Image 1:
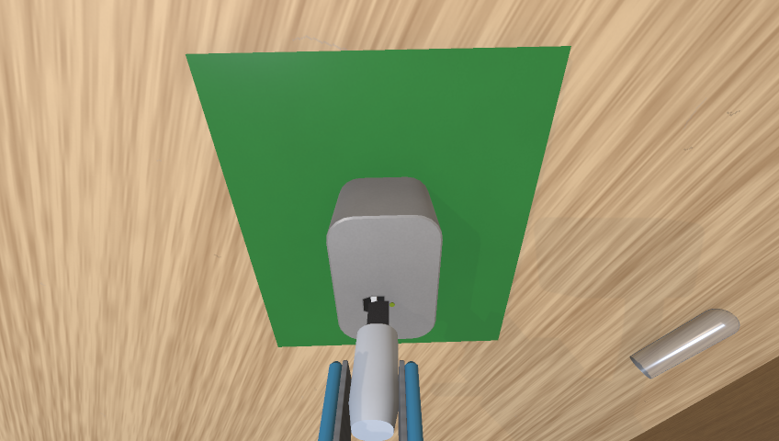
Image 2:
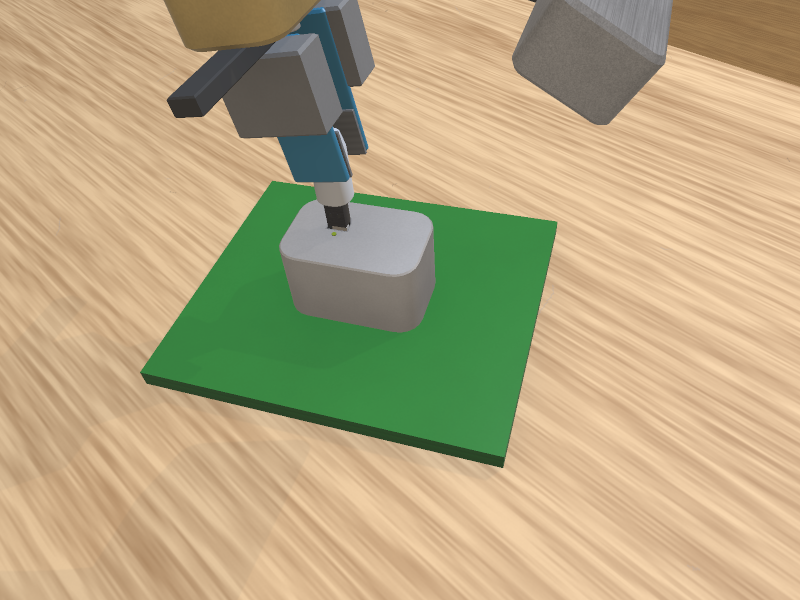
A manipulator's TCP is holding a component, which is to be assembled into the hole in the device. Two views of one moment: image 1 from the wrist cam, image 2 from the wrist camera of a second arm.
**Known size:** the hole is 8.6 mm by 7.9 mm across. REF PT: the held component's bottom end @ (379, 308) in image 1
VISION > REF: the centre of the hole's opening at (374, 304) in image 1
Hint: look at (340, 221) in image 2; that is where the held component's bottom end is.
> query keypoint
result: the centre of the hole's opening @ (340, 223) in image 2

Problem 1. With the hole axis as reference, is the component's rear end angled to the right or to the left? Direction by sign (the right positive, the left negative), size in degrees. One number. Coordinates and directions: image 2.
-0.9
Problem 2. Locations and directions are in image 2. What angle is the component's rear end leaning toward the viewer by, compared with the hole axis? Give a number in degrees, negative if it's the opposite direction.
-2.7
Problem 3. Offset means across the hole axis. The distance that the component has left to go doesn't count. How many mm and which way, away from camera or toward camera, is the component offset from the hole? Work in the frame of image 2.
2 mm toward the camera.
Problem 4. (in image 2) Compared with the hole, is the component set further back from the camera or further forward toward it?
Further forward
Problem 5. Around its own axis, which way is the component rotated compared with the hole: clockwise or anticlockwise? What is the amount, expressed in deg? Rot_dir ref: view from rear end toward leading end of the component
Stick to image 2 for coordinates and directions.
clockwise, 1.0°
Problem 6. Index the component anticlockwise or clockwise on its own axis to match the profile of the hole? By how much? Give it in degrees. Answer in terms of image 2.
anticlockwise, 1.0°
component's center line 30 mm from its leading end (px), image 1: (374, 392)
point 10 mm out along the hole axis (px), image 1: (373, 326)
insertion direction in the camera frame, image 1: [-0.02, -0.50, 0.87]
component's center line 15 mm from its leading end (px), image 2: (334, 190)
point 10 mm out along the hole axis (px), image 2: (336, 204)
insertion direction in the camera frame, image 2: [0.07, 0.68, 0.73]
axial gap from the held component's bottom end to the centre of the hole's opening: 3 mm
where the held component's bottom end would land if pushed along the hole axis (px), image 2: (341, 227)
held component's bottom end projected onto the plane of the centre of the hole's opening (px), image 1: (379, 302)
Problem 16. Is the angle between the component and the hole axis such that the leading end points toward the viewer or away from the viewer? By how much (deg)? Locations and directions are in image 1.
toward, 2.1°
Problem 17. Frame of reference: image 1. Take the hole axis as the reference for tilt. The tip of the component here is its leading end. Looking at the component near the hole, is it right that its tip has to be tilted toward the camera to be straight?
No
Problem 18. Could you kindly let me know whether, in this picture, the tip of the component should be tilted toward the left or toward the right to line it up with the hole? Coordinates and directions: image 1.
The tip should be tilted toward the left.
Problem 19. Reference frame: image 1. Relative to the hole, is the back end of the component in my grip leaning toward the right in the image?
No
